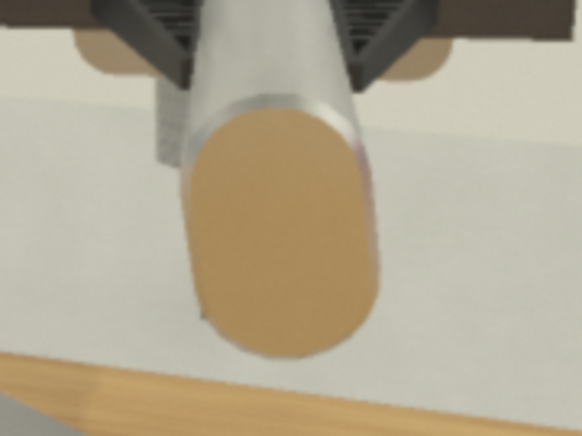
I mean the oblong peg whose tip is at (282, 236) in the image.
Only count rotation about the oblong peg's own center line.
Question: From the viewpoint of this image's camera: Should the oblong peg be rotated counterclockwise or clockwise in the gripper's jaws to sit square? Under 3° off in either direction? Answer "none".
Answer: Clockwise
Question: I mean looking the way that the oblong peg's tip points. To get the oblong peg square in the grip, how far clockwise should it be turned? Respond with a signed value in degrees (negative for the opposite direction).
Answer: -8
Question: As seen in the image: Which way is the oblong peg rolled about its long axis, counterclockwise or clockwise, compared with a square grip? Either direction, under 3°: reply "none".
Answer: Counterclockwise
